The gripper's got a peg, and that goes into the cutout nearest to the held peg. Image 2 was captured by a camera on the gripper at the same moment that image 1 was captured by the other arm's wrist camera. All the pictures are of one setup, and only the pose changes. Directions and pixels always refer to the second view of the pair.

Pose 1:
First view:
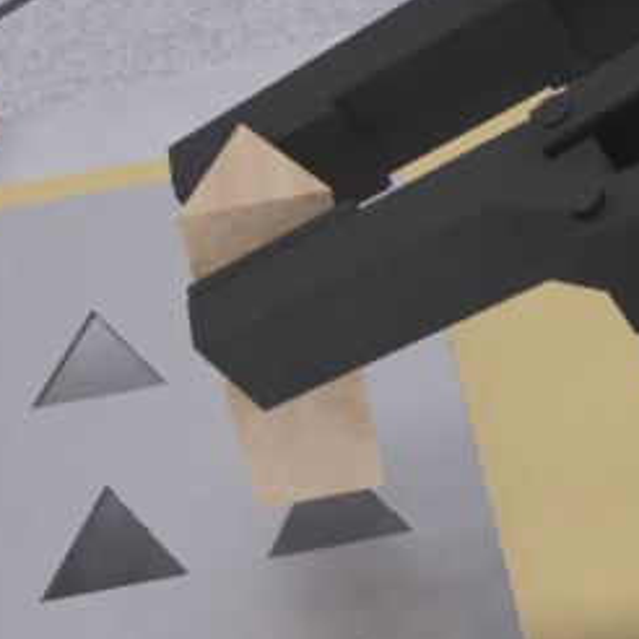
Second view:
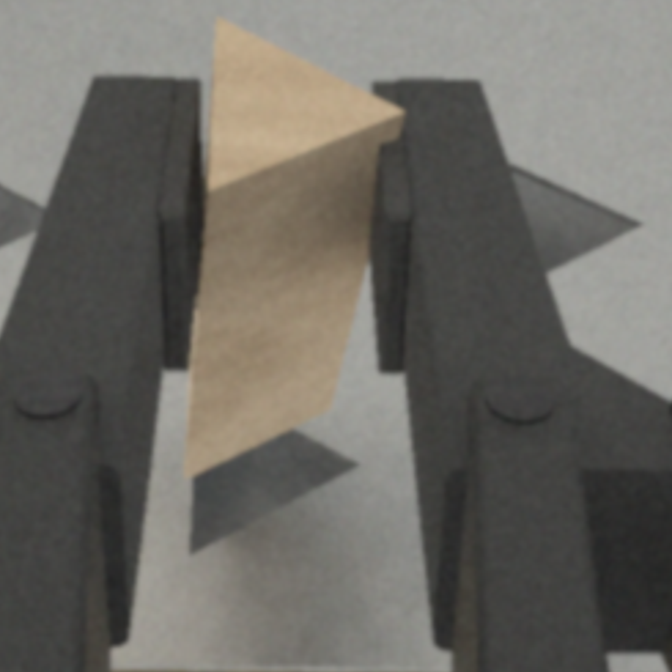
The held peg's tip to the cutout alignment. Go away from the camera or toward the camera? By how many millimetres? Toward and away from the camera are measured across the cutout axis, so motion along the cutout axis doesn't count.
toward, 1.4 mm
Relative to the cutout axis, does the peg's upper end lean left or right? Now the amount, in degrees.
right, 4.9°

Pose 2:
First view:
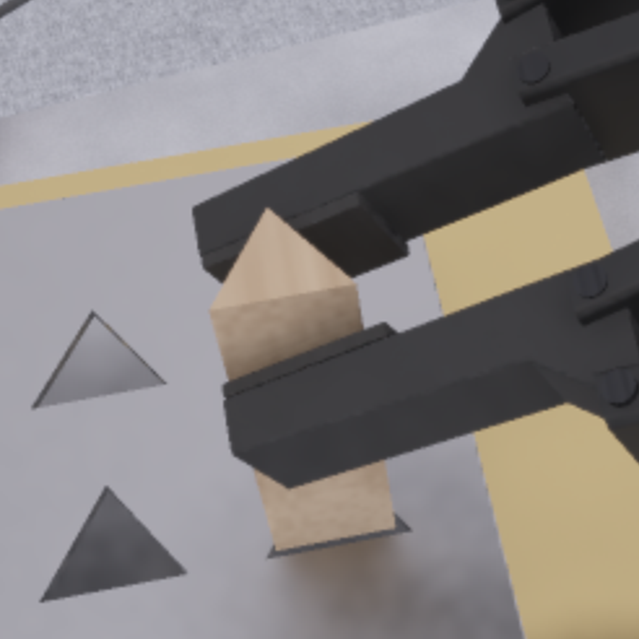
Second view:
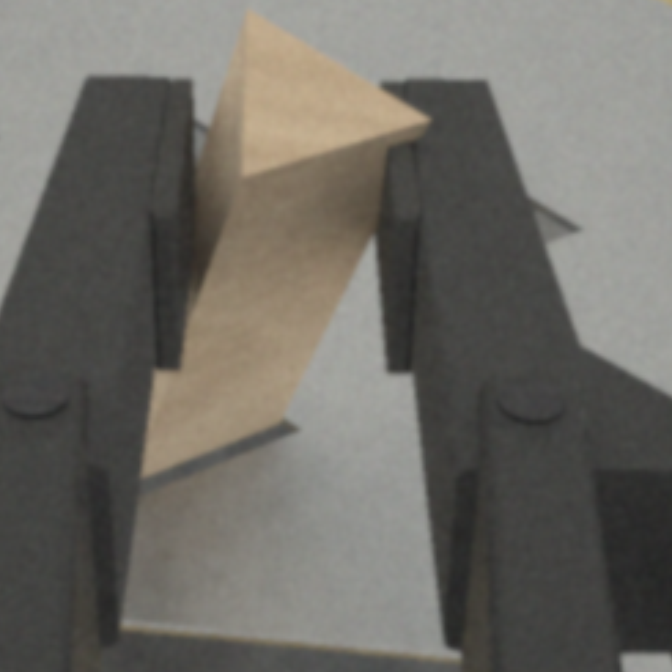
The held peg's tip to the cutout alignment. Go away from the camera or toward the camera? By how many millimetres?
toward, 0.4 mm
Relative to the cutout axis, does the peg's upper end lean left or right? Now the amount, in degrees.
left, 0.1°

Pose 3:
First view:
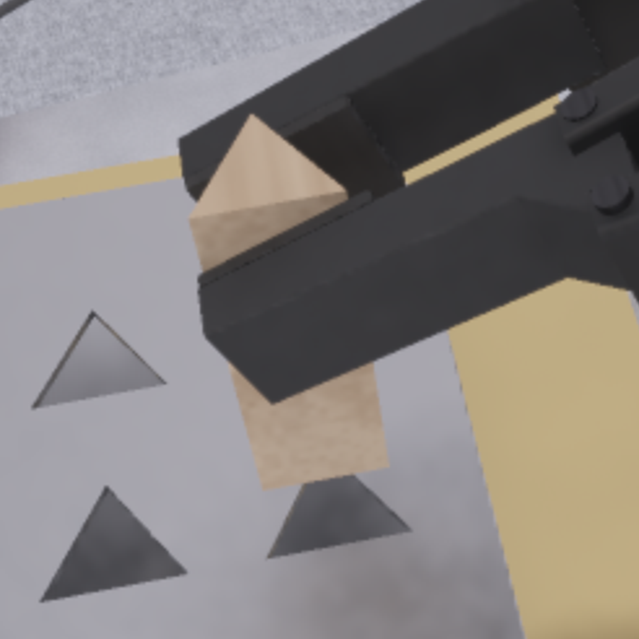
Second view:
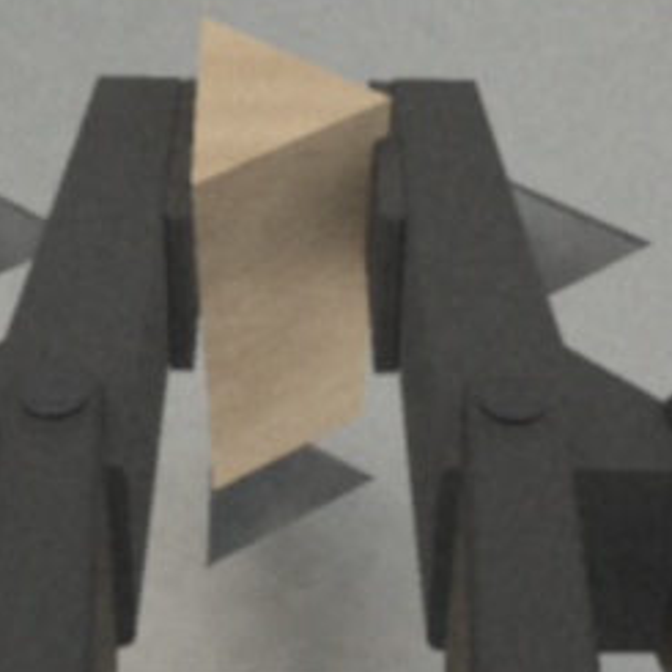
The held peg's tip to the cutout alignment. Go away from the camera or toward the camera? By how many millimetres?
0.0 mm
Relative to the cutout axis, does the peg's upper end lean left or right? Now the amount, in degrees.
0.0°
